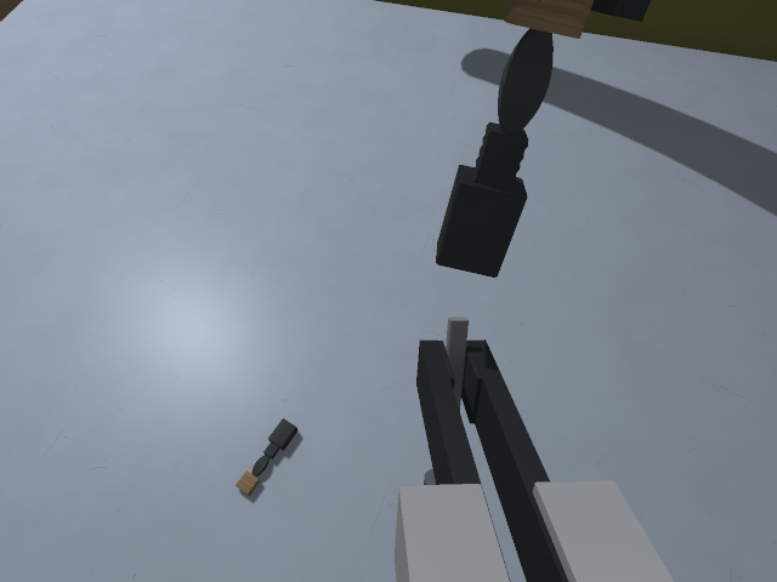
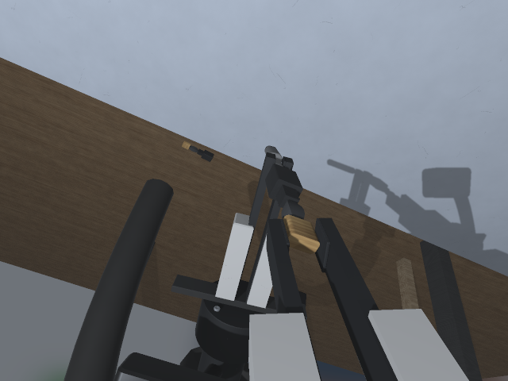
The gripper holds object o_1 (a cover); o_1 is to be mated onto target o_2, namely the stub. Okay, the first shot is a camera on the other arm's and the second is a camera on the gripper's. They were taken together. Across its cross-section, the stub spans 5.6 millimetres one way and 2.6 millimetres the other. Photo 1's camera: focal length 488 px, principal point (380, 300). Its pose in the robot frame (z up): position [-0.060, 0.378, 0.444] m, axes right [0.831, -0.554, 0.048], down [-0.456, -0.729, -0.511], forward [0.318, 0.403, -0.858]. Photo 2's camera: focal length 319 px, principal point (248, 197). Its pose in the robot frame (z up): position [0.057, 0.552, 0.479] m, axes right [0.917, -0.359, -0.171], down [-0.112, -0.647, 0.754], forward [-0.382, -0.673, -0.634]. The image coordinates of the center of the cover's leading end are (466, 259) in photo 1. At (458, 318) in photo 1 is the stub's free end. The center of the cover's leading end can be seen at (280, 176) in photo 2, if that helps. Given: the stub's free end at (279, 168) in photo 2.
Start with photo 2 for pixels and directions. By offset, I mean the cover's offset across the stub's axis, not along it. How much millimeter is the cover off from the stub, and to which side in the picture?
0.7 mm to the left

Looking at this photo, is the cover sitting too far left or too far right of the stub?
It's sitting too far left.

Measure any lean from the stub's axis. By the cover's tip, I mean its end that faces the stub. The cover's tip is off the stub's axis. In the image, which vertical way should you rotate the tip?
Down

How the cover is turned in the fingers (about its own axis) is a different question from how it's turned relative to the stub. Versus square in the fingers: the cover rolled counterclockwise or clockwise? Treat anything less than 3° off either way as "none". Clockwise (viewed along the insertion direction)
Clockwise

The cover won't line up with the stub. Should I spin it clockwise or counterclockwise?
Spin it 10° counterclockwise.

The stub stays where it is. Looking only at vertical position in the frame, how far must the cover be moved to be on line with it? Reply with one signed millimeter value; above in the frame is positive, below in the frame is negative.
+2.4 mm

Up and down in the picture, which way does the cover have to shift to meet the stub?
Up
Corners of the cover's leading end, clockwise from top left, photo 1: (437, 241), (494, 254), (497, 279), (435, 265)
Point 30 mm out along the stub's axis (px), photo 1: (468, 208)
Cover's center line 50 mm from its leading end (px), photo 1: (537, 41)
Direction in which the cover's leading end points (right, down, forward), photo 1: [-0.18, 0.80, 0.57]
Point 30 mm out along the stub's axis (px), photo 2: (283, 175)
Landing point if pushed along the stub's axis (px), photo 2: (278, 171)
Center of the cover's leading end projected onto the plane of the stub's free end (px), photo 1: (460, 322)
